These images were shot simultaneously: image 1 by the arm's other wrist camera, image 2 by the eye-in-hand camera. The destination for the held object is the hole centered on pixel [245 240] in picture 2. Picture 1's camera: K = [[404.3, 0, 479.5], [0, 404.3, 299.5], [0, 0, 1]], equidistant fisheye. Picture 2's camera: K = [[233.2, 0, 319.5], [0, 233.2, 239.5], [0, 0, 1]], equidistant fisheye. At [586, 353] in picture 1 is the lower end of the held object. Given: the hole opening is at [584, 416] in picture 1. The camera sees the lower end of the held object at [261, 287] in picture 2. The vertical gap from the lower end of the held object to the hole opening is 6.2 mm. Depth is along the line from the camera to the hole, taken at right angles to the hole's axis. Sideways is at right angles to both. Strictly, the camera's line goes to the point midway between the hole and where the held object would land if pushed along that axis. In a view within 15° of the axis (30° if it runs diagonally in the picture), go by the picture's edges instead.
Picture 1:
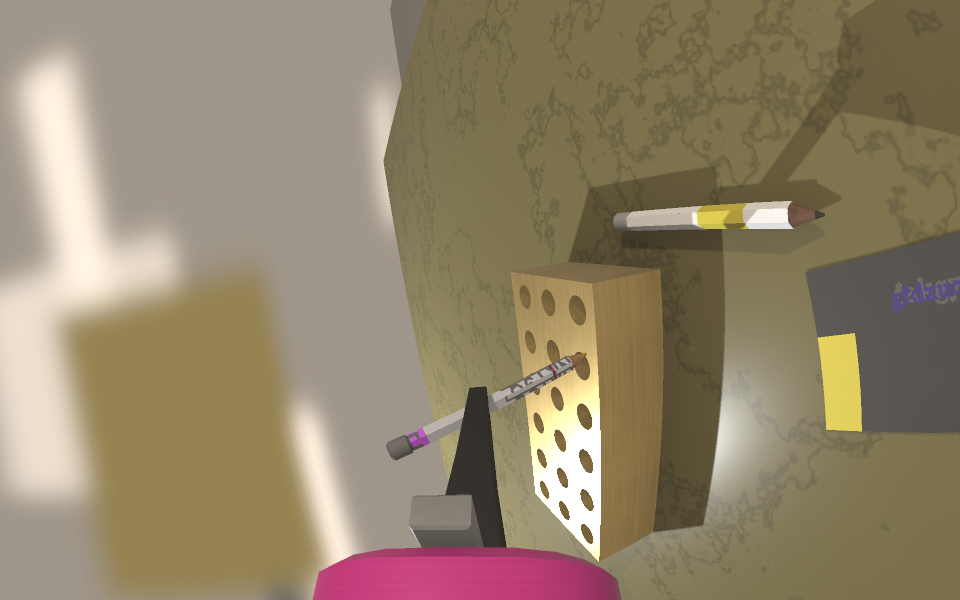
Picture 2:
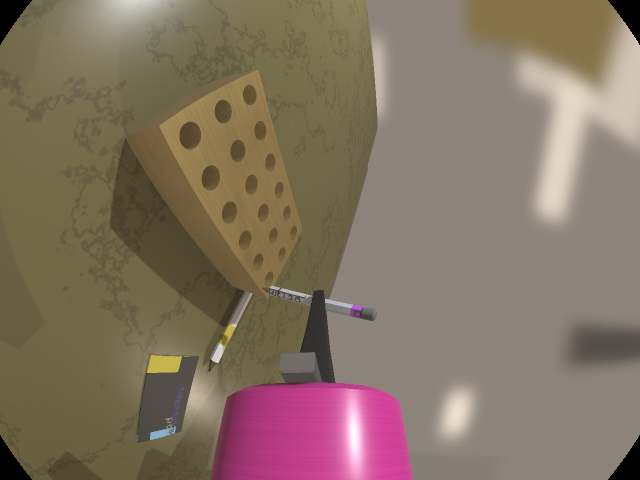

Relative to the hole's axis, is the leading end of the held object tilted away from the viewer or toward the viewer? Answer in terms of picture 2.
away

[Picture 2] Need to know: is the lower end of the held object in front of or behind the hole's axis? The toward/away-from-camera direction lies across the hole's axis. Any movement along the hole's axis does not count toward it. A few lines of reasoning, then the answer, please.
Picture 2: leading end at [261, 287], hole at [245, 240]
Picture 1: leading end at [586, 353], hole at [584, 416]
Let g be the gap along the axis, d the offset away from picture 2's camera, and s the offset downward in picture 2
s ≈ 28.5 mm
In picture 2 it looks 19.3 mm out along the axis: 0.81 g + 0.59 d - 0.07 s = 19.3
In picture 1 it looks -23.5 mm across the axis (down is positive): -0.99 d + 0.13 s = -23.5
Solving: g = 6.3 mm, d = 27.5 mm
So: behind

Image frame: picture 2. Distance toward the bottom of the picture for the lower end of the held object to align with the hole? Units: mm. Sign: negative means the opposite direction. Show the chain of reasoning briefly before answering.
Leading end at [261, 287], hole at [245, 240]
Gap along the axis ≈ 6.2 mm
Pushed straight in, it lands at [254, 285]
Its miss has a component of 40.5 px toward the bottom of the picture
Scale that way ≈ 1.42 px/mm
Offset = 40.5 / 1.42 = 28.5 mm
So: -28.5

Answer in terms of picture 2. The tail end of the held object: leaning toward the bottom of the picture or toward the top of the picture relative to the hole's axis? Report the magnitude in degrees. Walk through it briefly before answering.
Leading end at [261, 287]
50 mm back along its center line: [321, 303]
If it were straight, that would be at [325, 307]
The difference has a component of 3.5 px toward the top of the picture
At about 1.53 px/mm, that's 3.5 / 1.53 = 2.3 mm
Its tail end leans asin(2.3 / 50) = 3° that way, so its leading end points toward the bottom of the picture
So: 3 degrees up
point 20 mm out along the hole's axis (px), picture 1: [547, 429]
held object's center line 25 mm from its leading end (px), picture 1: [535, 381]
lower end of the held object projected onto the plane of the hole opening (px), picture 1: [598, 349]

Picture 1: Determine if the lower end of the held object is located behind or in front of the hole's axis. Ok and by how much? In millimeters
29.9 mm in front

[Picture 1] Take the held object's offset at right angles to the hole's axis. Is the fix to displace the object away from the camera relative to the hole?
Yes
